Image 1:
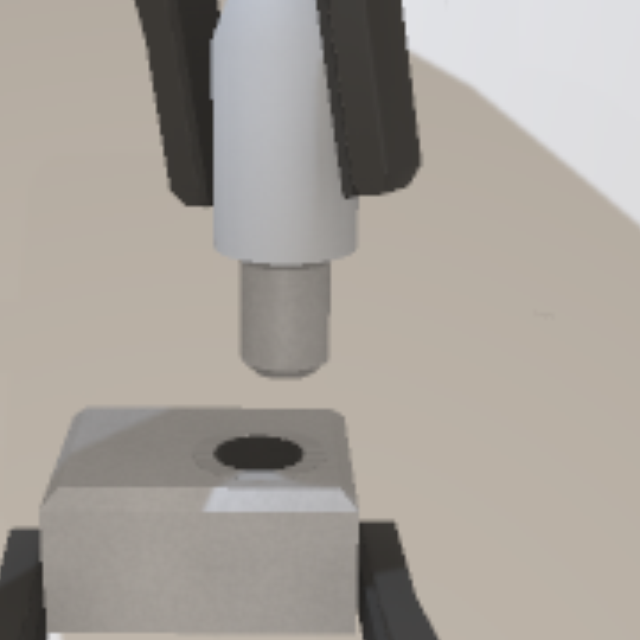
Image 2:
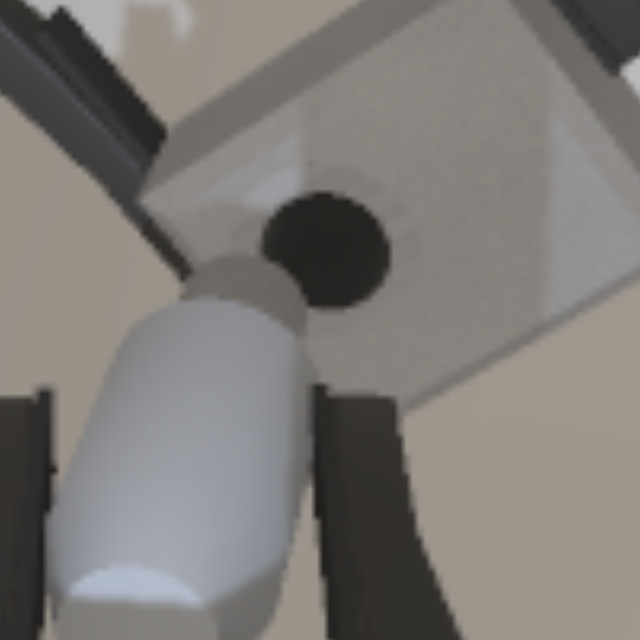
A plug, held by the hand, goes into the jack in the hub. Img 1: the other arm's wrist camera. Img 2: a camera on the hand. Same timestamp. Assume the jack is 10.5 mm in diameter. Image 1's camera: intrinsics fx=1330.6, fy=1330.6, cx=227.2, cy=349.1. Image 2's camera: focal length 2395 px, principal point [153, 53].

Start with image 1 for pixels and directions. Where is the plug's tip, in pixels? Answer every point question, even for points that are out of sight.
[284, 368]
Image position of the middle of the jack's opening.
[258, 453]
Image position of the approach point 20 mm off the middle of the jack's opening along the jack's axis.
[259, 287]
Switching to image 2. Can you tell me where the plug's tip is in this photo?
[246, 302]
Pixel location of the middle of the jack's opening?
[325, 251]
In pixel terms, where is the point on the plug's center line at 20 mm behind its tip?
[201, 439]
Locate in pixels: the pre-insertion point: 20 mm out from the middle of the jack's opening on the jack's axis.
[291, 376]
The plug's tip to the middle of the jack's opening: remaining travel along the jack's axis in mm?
11.8 mm
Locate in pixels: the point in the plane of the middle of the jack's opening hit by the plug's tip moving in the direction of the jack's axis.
[268, 233]
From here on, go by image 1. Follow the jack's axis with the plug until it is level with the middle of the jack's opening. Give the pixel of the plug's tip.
[283, 466]
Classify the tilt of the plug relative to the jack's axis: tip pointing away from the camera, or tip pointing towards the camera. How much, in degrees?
0°
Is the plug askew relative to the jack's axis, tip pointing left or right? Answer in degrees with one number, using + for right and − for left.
0
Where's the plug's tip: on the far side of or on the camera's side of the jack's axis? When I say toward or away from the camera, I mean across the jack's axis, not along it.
Camera's side
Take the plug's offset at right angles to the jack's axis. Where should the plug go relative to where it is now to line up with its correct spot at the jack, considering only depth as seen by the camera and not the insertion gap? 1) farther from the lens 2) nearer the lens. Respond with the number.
1
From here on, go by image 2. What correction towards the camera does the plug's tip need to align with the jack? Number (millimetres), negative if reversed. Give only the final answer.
-0.1
